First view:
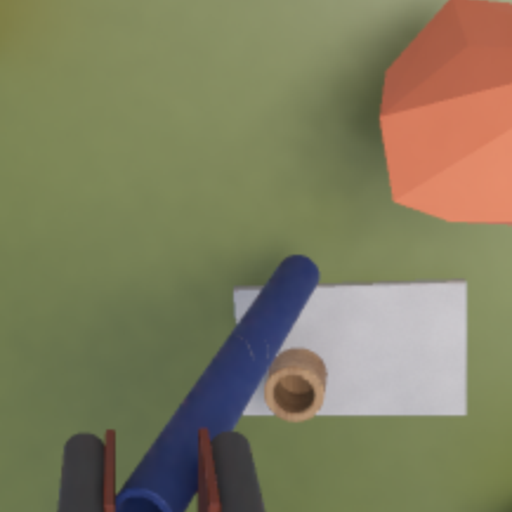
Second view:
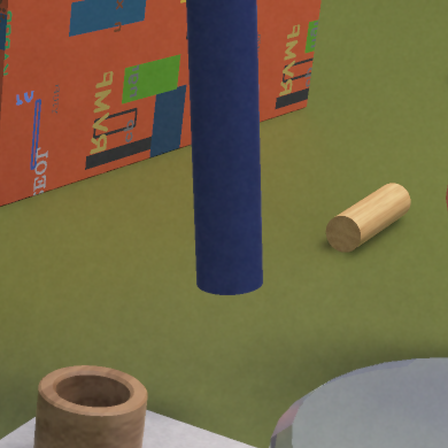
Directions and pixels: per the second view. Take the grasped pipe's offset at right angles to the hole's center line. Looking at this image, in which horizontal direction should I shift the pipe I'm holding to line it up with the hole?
To the left.
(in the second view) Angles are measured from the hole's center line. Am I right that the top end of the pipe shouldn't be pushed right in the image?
No
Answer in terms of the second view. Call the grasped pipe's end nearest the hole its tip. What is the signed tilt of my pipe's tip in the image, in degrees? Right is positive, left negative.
8°
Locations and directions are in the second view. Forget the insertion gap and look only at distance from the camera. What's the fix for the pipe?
Move it toward the camera.
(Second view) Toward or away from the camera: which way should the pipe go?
Toward the camera
